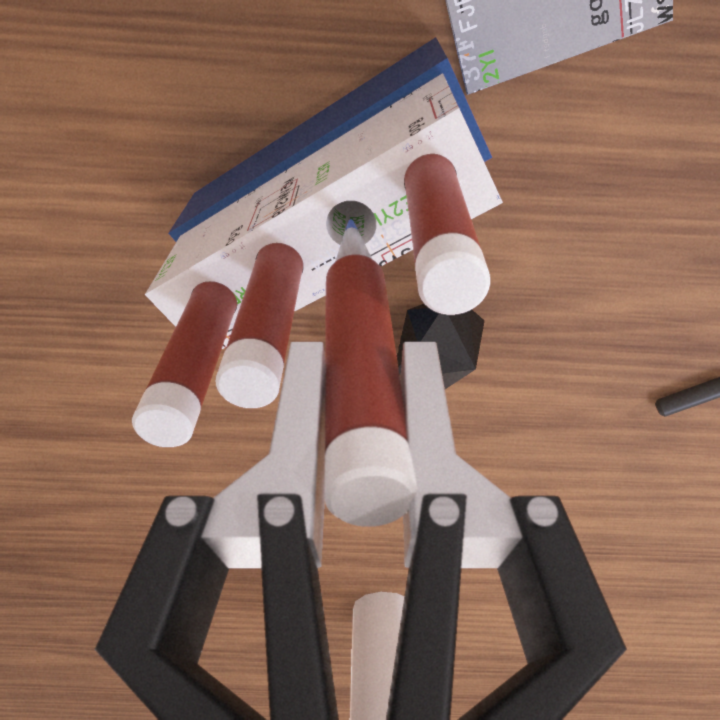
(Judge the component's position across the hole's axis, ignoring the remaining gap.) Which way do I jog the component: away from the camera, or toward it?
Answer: away

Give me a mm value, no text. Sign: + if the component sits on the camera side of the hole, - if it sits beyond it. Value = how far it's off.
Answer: 1.8

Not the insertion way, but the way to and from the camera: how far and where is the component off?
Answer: 1.8 mm too close to the camera

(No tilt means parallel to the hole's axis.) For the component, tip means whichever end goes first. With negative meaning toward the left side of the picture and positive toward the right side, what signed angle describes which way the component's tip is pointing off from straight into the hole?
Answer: -4°

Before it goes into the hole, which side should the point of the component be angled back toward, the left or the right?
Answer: It should be angled back toward the right.
